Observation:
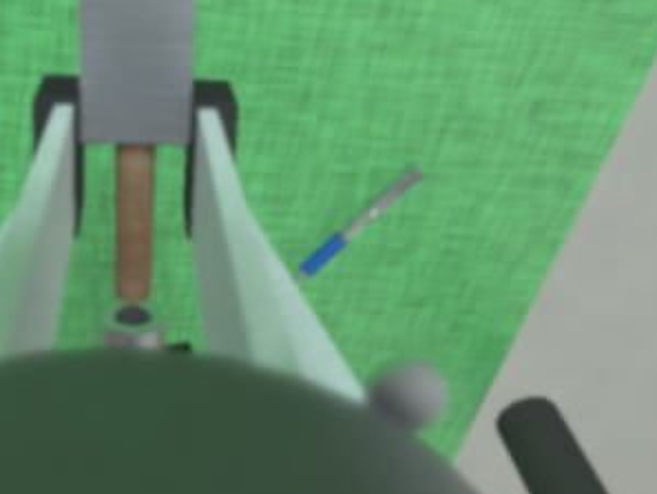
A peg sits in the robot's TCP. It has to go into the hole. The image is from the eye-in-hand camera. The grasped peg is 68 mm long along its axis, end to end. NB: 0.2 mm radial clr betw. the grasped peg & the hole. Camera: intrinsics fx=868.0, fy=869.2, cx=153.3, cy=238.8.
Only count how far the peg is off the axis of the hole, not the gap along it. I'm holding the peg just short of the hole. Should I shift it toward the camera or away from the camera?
I should shift it away from the camera.
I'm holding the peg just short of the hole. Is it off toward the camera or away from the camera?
It's off toward the camera.
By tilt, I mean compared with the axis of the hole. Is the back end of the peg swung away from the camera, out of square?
No
